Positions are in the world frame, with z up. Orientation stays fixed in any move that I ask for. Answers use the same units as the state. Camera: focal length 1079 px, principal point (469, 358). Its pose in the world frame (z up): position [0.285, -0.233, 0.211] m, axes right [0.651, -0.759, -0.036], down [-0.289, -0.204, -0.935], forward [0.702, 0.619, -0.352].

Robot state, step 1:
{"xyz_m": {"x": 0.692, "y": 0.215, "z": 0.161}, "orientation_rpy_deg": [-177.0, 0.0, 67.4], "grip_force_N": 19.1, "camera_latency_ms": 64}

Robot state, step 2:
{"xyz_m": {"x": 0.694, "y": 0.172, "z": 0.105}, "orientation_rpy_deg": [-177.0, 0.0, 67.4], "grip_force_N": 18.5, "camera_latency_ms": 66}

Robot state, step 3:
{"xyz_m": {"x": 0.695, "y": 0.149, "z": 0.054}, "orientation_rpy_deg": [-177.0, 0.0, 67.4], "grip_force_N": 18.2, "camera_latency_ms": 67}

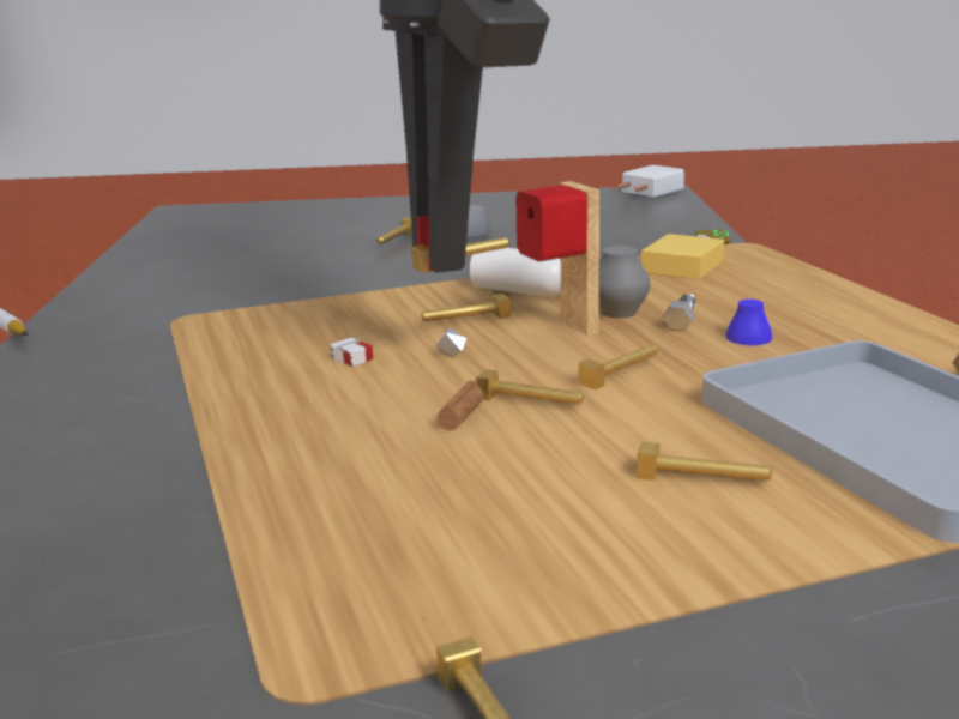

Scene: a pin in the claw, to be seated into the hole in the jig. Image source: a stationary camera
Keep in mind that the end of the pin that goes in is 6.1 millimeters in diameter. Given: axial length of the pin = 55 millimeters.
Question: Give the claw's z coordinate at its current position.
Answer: 0.054 m
